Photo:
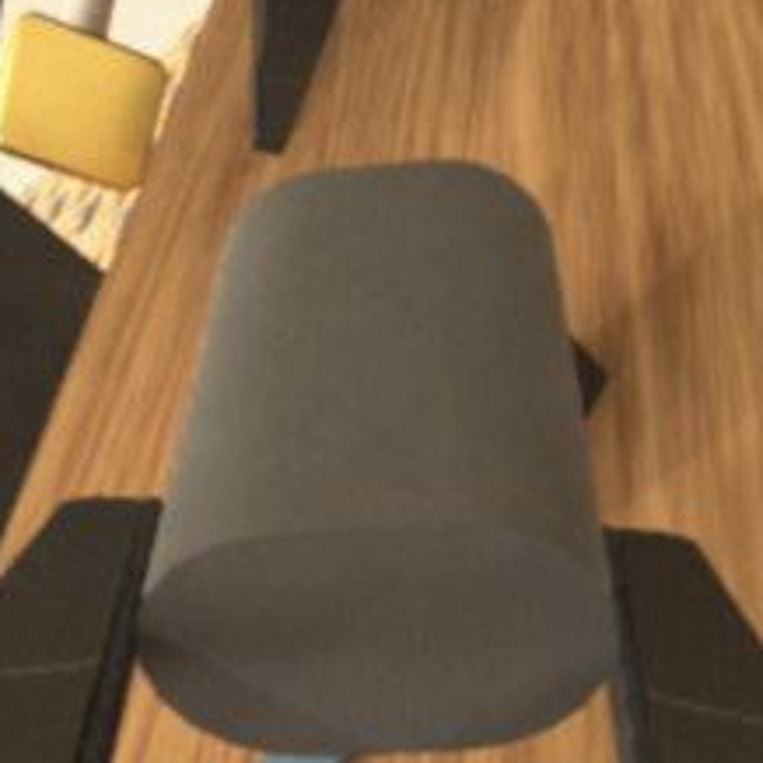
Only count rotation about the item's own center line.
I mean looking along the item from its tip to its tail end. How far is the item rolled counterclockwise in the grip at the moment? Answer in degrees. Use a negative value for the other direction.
-10
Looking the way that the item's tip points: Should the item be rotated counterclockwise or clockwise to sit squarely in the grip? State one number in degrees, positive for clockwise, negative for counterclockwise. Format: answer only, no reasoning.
10
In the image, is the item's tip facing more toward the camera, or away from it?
away
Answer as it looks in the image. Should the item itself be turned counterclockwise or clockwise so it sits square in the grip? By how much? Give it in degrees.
10 degrees clockwise
